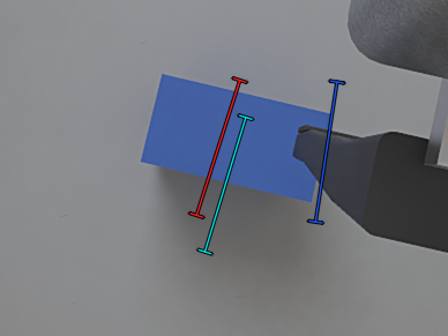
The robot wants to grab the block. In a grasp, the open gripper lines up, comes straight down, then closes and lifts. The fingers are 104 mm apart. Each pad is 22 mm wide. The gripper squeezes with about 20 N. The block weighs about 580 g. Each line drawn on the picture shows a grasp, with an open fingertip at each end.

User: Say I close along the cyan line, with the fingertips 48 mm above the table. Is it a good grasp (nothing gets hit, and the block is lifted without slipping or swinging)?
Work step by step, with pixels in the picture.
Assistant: Open fingertips: [204, 251] and [245, 117]
Way in: a finger hits the block at [235, 104].
Answer: No.
